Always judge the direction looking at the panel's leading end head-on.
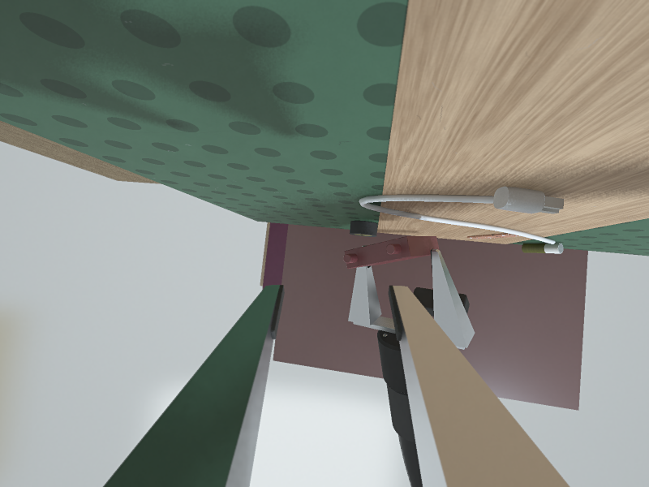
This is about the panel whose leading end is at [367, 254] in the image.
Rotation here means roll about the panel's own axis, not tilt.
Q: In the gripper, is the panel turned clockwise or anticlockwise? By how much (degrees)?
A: 14° anticlockwise

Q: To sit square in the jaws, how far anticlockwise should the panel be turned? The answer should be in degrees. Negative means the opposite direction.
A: -14
